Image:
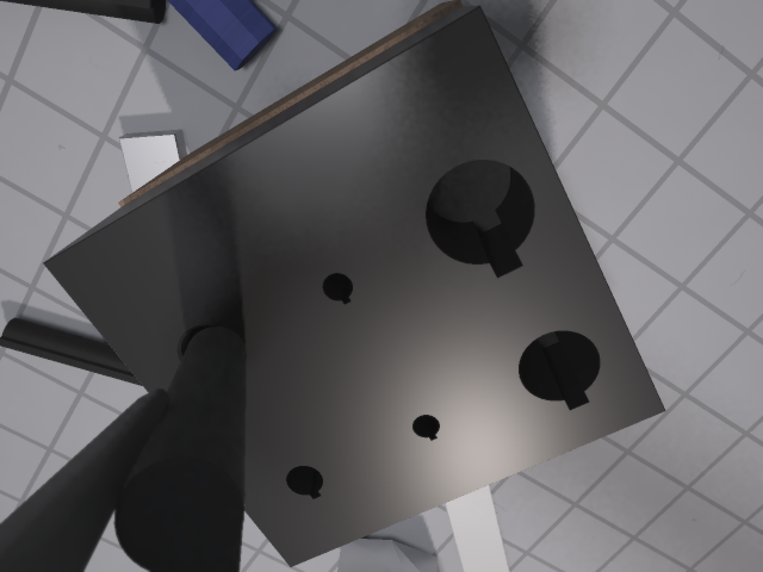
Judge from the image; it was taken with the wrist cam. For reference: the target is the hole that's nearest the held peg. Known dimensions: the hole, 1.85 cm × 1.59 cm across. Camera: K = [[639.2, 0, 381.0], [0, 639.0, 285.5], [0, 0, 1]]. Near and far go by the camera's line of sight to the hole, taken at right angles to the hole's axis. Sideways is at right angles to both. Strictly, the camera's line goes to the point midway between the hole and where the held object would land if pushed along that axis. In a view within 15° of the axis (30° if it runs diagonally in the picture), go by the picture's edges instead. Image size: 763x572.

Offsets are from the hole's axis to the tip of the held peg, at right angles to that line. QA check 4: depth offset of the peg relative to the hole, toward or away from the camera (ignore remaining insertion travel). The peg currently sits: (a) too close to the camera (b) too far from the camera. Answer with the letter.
a

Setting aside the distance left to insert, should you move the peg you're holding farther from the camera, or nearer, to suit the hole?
Farther

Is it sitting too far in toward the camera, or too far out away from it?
Too far in toward the camera

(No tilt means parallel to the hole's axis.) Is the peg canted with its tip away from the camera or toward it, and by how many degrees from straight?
Tip away from the camera, 21°

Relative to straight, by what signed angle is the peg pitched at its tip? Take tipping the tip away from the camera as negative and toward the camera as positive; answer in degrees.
-21°

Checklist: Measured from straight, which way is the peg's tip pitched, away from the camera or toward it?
The tip is pitched 21° away from the camera.

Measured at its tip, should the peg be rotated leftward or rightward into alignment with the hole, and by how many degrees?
Rightward, 3°

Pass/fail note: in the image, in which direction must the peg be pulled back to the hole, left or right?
Left

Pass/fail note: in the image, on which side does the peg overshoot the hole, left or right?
Right

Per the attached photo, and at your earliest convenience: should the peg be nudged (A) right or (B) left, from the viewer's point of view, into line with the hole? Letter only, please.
B
